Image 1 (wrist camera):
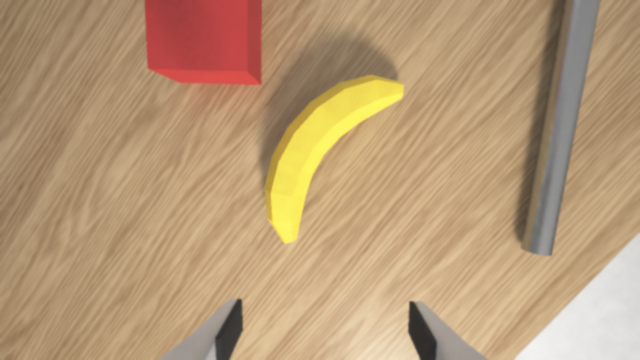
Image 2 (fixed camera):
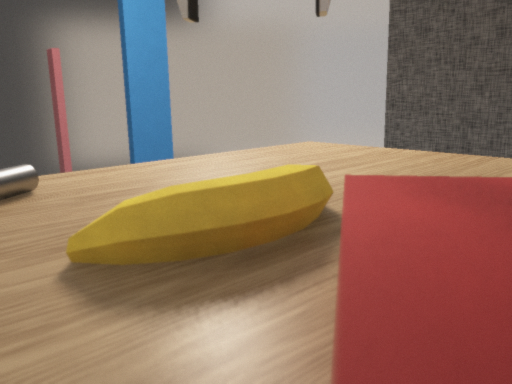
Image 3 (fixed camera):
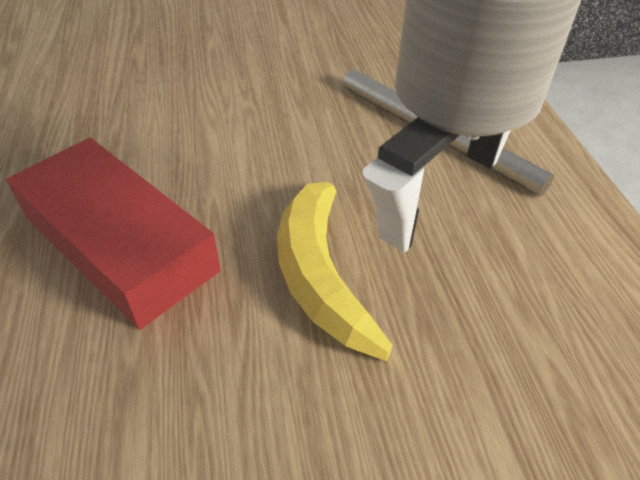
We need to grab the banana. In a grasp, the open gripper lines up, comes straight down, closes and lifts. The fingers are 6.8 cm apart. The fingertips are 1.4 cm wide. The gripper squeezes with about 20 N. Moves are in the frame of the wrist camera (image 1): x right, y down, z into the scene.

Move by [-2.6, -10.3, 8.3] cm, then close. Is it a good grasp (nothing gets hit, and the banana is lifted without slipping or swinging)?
No.

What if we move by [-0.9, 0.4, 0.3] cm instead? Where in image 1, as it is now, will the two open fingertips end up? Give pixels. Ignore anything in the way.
[223, 319] and [384, 322]

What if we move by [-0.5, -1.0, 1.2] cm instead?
[239, 277] and [387, 279]

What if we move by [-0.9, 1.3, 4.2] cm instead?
[249, 299] and [368, 300]

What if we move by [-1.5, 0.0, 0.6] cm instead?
[213, 307] and [369, 309]

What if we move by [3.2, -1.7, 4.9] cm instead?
[319, 244] and [434, 245]

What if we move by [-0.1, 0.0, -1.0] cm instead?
[231, 327] and [413, 330]
